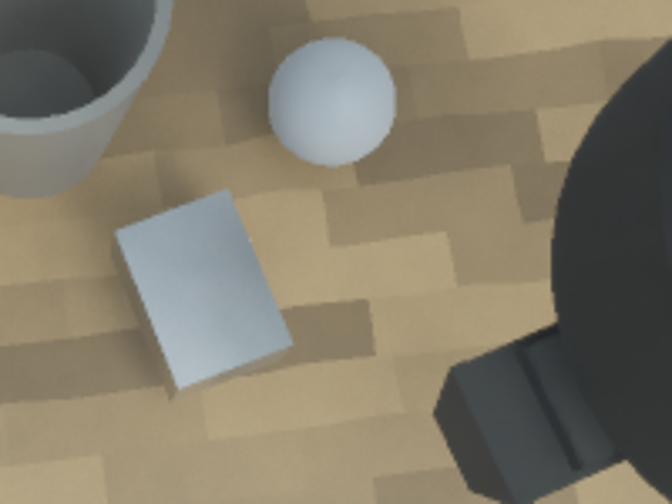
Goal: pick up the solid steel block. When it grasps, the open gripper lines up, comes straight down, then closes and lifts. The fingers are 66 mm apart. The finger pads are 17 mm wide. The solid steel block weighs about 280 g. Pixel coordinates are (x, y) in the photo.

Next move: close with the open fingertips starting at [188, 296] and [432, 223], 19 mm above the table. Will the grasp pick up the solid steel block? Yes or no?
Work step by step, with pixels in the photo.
Way in: a finger hits the solid steel block at [167, 264].
Answer: No
